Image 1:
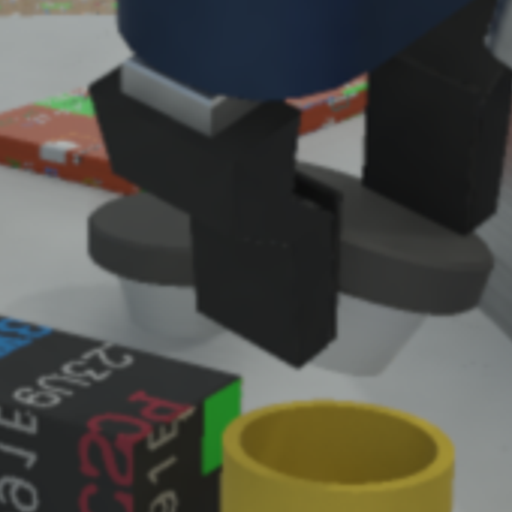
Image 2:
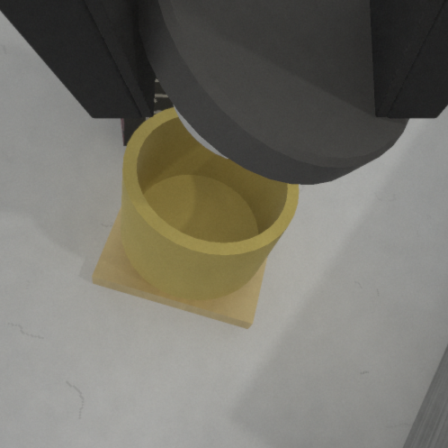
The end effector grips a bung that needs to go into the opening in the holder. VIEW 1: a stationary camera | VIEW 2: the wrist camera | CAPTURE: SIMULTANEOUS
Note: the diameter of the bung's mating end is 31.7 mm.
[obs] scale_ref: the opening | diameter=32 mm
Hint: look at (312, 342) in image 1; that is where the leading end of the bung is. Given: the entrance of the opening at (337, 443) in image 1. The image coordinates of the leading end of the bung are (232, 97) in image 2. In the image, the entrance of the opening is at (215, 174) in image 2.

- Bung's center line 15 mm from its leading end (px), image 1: (343, 258)
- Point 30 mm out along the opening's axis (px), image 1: (343, 269)
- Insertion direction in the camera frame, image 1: [0.02, 0.96, 0.26]
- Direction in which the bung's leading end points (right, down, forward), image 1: [-0.29, 0.92, 0.25]
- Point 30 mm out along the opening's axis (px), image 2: (253, 60)
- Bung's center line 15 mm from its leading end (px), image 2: (275, 50)
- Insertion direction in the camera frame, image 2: [-0.29, 0.40, 0.87]
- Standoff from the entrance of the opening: 16.0 mm
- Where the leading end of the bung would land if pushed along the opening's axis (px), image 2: (215, 152)
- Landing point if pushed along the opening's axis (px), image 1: (309, 433)
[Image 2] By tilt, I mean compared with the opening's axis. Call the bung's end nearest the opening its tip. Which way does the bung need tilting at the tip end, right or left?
Right
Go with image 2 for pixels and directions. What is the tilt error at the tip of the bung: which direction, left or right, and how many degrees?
Left, 16°
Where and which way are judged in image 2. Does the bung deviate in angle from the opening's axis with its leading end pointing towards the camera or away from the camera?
Away
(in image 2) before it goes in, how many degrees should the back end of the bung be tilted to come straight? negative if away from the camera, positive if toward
-8°
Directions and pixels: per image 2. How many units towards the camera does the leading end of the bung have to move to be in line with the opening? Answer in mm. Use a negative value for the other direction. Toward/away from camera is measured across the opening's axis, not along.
+5.6
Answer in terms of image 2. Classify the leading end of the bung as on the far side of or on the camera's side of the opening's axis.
Far side
